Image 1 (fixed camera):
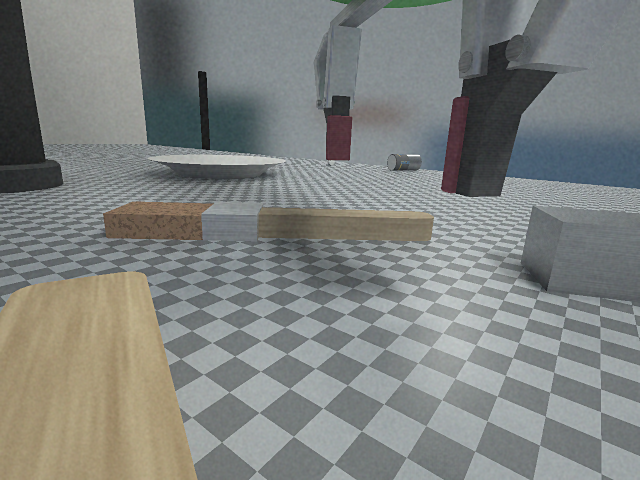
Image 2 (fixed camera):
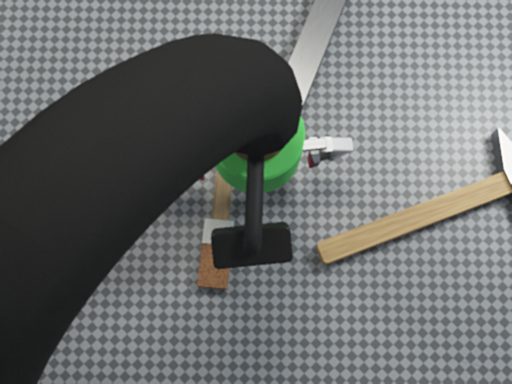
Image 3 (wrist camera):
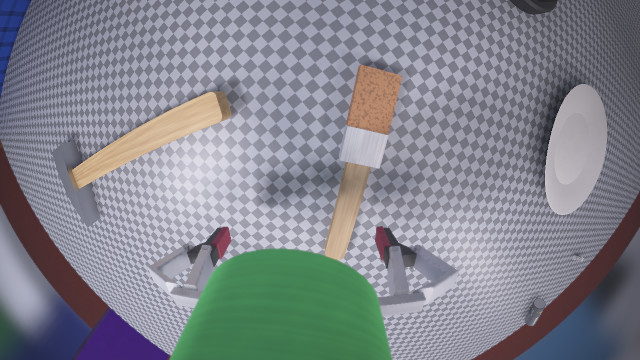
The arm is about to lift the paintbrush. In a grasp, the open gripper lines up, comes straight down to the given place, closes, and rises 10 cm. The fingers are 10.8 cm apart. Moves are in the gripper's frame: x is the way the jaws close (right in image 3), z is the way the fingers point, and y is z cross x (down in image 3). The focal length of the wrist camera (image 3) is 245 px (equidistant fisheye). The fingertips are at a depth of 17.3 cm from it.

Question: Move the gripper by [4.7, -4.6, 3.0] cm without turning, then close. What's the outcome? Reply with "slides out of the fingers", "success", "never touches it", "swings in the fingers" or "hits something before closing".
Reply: success

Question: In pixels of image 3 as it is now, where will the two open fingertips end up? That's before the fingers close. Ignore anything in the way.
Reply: [291, 161] and [427, 161]

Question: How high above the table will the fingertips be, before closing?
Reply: 0.8 cm
